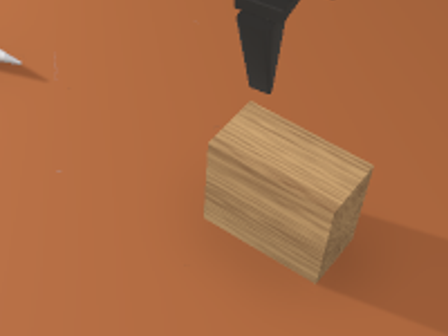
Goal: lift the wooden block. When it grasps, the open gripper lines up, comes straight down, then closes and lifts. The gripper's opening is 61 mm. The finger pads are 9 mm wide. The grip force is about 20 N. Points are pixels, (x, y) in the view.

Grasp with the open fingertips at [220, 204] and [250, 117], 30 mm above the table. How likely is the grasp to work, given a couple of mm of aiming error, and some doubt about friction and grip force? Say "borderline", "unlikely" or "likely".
borderline
